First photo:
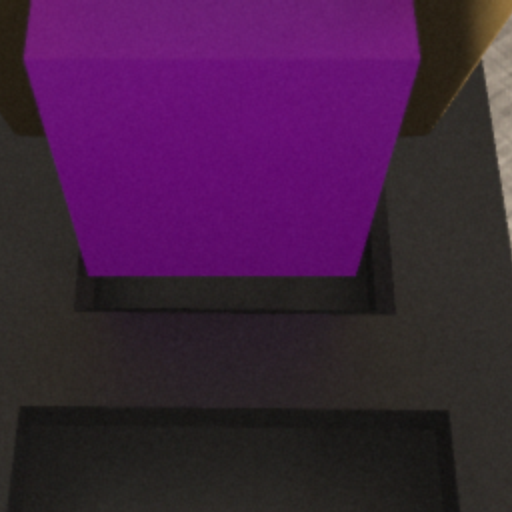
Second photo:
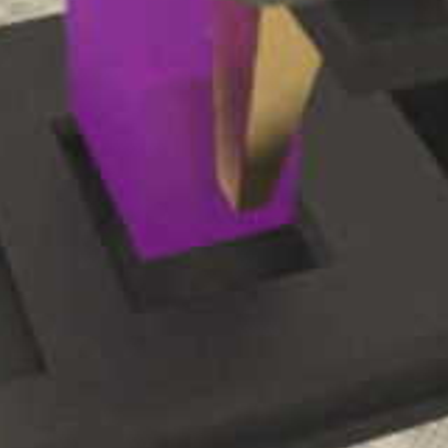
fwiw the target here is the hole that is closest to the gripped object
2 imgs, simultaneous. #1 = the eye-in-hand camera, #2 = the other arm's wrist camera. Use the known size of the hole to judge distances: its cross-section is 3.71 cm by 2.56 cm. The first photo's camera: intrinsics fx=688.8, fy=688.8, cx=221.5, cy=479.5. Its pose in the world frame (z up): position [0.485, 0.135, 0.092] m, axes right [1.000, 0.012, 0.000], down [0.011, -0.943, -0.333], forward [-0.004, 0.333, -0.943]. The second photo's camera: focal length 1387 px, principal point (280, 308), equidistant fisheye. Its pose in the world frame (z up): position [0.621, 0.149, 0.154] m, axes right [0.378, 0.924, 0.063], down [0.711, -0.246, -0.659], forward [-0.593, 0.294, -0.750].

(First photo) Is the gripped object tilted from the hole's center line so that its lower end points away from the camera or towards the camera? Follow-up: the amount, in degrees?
0 degrees

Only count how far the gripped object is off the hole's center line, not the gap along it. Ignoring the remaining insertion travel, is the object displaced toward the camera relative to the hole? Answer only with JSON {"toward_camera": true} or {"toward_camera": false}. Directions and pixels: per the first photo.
{"toward_camera": true}
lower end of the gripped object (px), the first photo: (221, 205)
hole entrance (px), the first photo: (235, 218)
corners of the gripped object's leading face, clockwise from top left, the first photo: (98, 141), (345, 141), (355, 275), (88, 275)
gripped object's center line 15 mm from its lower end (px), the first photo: (221, 107)
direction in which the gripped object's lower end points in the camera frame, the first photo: [0.00, 0.33, 0.94]
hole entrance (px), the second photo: (187, 187)
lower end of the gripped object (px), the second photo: (176, 162)
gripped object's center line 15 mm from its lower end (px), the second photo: (177, 81)
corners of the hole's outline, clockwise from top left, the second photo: (65, 126), (224, 91), (320, 256), (143, 301)
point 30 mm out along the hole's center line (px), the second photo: (191, 20)
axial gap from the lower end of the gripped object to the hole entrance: 3.7 mm
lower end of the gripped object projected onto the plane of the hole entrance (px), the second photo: (176, 181)
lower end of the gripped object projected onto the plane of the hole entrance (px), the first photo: (221, 225)

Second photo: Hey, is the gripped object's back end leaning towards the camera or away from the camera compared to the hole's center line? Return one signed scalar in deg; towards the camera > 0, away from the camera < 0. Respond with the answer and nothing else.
0
